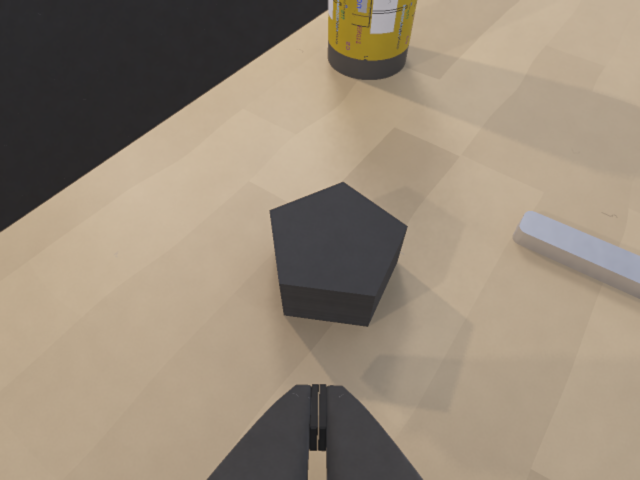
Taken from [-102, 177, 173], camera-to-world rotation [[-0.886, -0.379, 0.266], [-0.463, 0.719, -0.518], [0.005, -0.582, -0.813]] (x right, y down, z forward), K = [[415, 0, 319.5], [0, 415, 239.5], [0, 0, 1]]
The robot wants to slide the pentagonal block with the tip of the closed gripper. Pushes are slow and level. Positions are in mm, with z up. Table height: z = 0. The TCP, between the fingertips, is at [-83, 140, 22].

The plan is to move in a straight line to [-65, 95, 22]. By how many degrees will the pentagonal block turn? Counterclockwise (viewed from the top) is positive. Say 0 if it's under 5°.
0

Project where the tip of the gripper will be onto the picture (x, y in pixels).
[331, 275]
